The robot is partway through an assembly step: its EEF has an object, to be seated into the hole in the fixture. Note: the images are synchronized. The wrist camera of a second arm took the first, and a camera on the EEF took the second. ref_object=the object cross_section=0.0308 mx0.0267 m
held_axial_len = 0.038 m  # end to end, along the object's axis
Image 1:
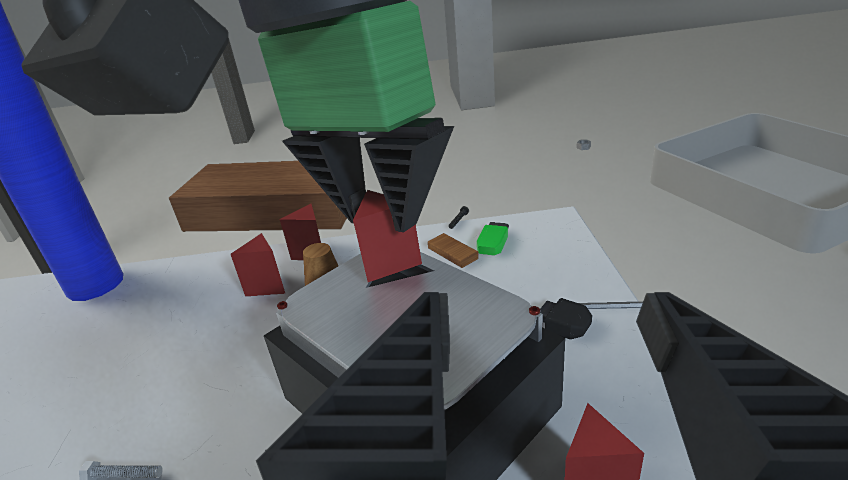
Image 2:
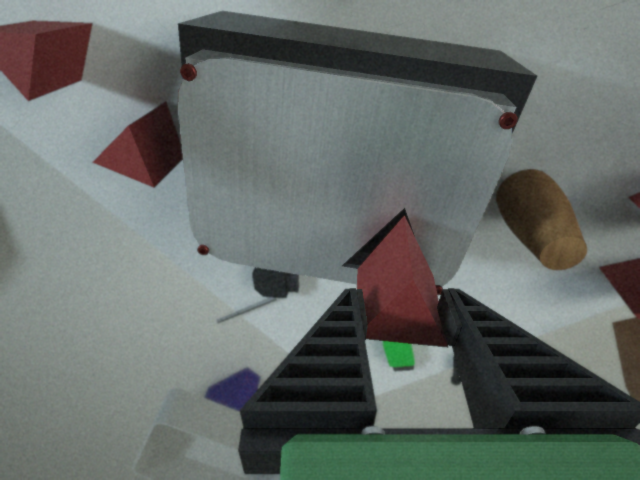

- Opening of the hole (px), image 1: (395, 268)
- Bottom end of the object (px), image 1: (389, 264)
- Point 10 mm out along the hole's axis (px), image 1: (393, 253)
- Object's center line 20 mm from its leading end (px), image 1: (383, 233)
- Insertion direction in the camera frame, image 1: [0.10, 0.85, 0.52]
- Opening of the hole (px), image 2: (391, 253)
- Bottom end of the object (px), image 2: (398, 254)
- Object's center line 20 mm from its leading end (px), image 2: (401, 286)
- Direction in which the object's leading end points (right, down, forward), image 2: [0.13, -0.56, 0.82]
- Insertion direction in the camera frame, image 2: [0.14, -0.59, 0.80]
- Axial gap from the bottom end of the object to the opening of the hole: 3 mm
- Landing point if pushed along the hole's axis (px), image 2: (397, 250)
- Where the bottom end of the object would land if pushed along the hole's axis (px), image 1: (390, 268)

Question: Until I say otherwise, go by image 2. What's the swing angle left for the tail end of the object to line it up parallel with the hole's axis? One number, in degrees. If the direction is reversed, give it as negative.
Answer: +1

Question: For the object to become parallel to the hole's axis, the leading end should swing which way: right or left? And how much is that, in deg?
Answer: 1 degree right

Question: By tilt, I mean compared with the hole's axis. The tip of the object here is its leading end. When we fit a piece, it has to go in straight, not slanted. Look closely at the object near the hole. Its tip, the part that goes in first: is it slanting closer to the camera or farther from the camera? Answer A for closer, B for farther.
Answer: B

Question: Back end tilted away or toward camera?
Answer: toward

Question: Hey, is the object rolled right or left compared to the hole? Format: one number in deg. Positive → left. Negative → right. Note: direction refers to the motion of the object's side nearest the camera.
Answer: +6

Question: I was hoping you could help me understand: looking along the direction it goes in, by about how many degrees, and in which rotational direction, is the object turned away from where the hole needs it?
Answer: 6° counterclockwise
